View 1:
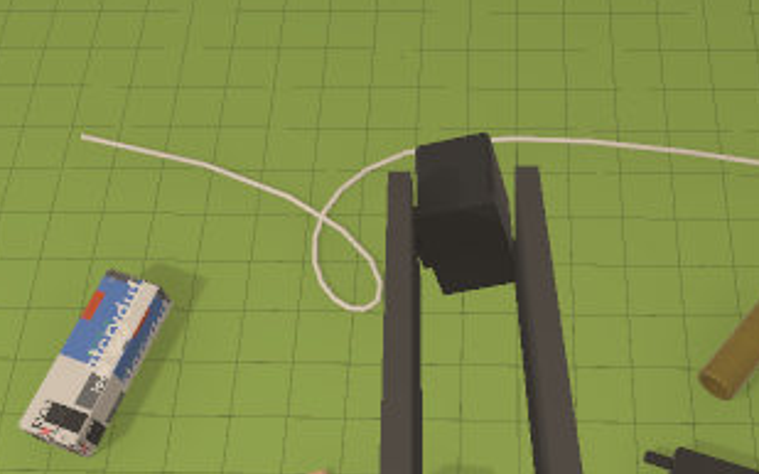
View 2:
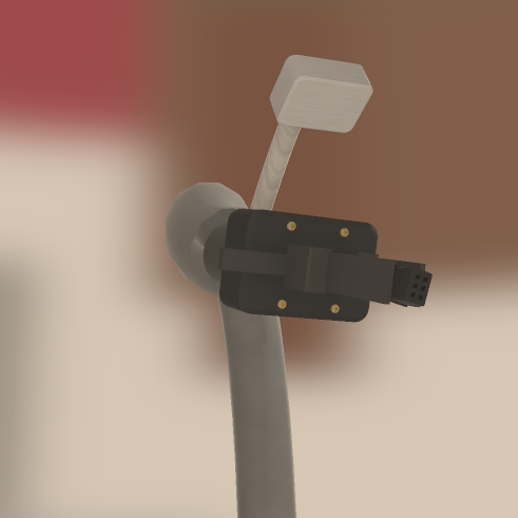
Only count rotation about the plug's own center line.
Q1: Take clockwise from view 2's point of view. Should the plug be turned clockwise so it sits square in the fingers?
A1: no
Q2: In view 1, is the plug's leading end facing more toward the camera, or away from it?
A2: away
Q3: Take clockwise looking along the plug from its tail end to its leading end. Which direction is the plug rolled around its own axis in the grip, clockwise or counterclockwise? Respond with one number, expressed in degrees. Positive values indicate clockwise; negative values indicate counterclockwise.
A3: -12.1
